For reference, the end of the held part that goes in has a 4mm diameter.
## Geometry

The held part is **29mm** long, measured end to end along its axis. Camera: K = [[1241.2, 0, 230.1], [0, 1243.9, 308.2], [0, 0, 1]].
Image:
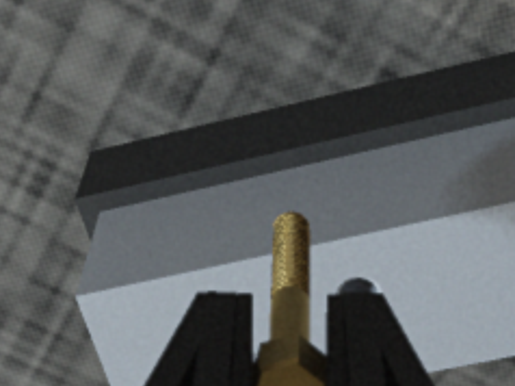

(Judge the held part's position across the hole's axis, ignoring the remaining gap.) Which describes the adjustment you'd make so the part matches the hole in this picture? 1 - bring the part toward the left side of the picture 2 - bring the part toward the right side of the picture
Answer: 2

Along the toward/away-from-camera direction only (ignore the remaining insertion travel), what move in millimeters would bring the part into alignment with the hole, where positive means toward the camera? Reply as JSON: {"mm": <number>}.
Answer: {"mm": -16}
